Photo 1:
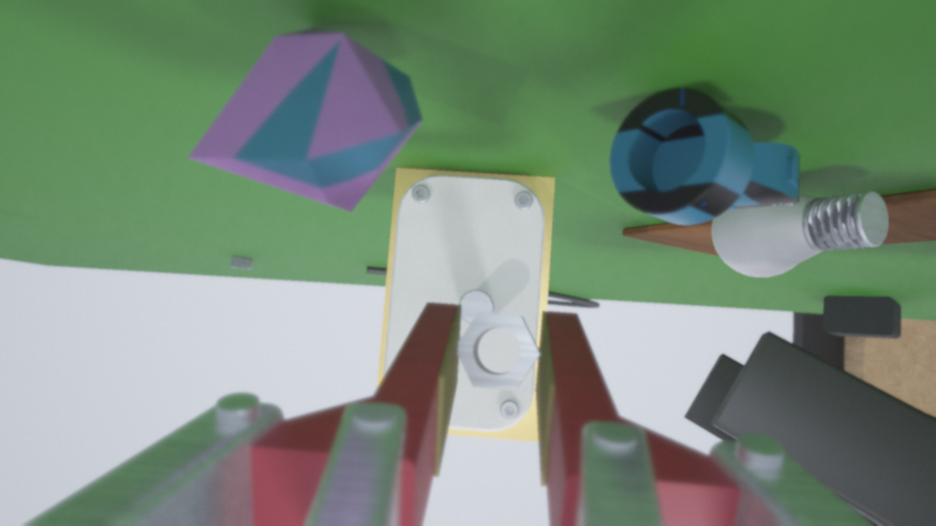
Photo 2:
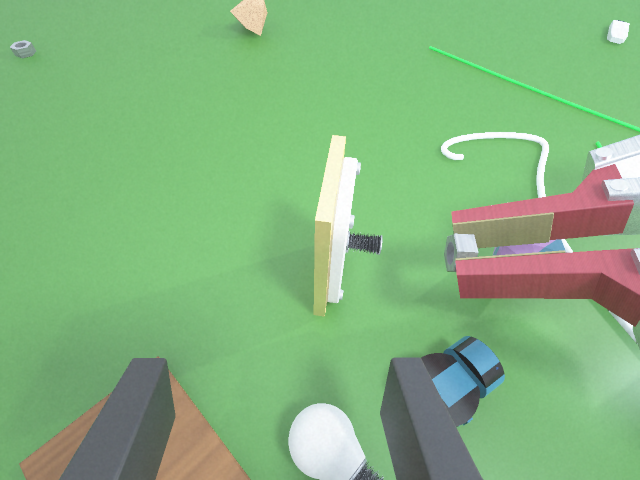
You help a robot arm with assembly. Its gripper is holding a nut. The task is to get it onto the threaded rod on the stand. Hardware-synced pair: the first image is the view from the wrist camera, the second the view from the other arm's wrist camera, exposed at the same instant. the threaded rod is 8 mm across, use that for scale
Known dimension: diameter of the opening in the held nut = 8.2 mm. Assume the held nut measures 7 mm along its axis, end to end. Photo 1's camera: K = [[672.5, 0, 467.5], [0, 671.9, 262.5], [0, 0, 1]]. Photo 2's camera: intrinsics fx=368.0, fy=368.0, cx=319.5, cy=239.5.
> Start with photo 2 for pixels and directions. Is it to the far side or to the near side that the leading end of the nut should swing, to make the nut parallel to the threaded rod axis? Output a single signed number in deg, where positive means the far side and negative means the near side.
+3
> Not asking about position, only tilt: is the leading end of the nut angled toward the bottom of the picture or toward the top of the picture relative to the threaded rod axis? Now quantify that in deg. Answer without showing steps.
down, 5°
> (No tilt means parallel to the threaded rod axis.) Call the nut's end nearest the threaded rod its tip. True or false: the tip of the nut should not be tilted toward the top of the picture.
False
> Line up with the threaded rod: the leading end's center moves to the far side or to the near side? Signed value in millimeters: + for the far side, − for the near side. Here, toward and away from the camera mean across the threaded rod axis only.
+10
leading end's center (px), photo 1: (500, 350)
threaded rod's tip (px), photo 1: (476, 307)
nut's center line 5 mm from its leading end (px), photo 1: (497, 350)
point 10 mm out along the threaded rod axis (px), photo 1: (474, 304)
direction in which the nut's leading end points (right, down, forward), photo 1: [0.14, 0.11, 0.98]
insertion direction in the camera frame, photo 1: [0.05, 0.12, 0.99]
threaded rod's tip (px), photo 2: (381, 245)
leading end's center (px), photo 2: (450, 253)
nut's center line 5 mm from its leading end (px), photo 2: (464, 253)
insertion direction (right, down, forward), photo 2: [-0.99, -0.13, 0.07]
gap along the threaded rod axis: 23 mm
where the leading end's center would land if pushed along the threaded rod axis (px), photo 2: (383, 244)
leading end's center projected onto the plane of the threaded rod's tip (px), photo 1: (500, 349)
